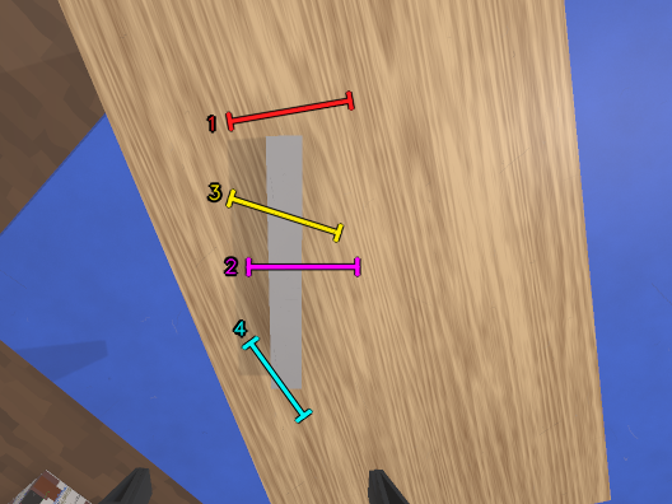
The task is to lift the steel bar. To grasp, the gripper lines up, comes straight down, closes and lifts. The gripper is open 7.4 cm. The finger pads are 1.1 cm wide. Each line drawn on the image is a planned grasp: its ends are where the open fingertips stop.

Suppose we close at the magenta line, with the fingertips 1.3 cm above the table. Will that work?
Yes
